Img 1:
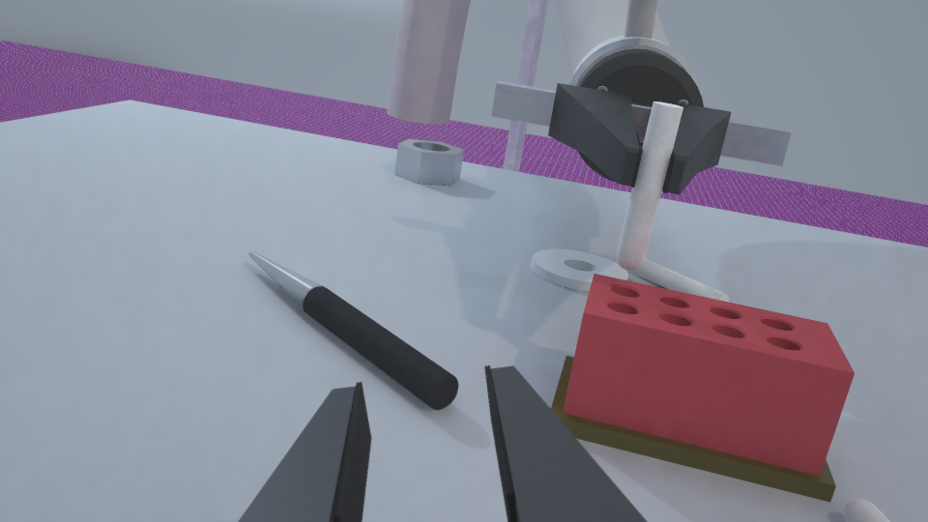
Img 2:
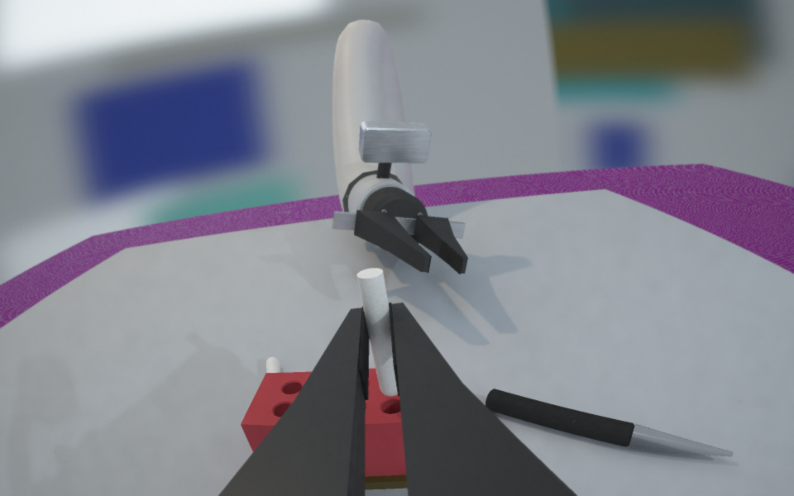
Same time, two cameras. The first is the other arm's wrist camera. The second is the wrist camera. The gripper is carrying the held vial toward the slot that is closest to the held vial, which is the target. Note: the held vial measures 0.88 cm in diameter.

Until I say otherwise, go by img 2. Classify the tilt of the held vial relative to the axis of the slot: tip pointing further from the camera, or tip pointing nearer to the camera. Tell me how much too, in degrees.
0°

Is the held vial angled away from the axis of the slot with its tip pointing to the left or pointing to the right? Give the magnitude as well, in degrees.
1° right

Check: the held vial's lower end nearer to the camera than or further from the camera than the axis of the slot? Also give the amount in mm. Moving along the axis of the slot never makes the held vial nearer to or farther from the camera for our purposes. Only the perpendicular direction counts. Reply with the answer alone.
1 mm nearer

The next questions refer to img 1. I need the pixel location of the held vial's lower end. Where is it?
(627, 269)

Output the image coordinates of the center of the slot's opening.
(625, 290)

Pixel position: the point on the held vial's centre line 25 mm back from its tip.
(646, 192)

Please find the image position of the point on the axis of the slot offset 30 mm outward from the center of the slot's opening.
(646, 199)

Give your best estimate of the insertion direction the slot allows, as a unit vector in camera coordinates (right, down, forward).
[-0.14, 0.94, 0.32]

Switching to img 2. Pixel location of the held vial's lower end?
(392, 393)

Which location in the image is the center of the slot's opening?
(392, 405)

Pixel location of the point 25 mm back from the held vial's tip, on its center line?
(382, 341)

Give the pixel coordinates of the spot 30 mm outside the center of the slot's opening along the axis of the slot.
(382, 343)

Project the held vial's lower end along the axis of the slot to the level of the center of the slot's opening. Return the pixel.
(394, 406)

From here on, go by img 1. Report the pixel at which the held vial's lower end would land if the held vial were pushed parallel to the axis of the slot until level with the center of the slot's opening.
(622, 289)
